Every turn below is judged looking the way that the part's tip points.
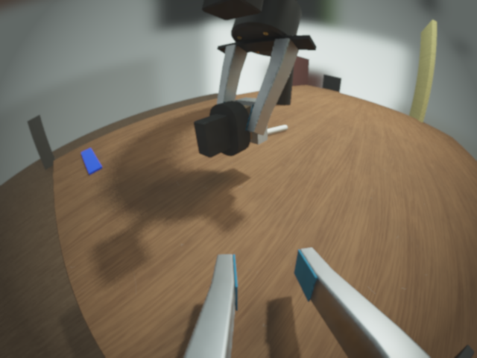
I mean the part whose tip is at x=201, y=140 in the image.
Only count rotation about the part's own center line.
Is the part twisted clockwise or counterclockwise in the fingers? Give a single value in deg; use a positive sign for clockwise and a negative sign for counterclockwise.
0
